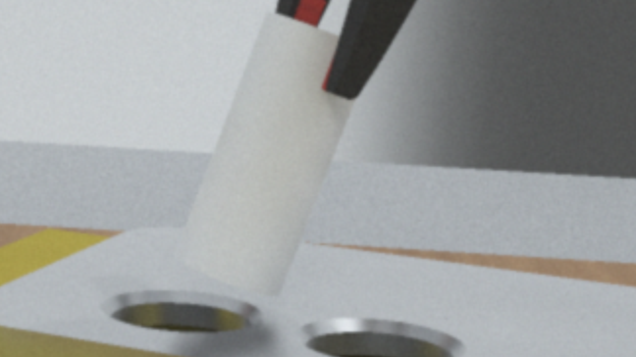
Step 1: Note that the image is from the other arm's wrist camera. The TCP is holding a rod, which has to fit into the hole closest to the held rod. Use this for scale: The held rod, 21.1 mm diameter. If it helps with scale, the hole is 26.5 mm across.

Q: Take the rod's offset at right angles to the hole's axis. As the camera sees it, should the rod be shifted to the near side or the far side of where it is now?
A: the near side

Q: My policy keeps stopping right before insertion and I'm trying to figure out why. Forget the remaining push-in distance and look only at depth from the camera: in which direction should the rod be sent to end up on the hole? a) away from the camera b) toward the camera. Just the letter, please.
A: b

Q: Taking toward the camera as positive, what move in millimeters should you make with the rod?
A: 2.4 mm

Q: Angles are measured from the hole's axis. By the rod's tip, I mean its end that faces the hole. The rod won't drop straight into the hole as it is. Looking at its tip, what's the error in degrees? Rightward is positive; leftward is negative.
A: -17°

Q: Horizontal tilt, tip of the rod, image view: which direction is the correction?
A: Right

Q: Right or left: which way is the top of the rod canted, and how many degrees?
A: Right, 17 degrees

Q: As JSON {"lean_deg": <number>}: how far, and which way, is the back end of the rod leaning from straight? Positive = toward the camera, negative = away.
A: {"lean_deg": -5}

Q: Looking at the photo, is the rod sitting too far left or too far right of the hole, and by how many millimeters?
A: Too far right, 8.0 mm

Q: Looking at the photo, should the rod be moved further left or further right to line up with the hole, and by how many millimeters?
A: Further left, 8.0 mm

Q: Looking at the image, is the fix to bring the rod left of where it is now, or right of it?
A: The fix is to bring it left.
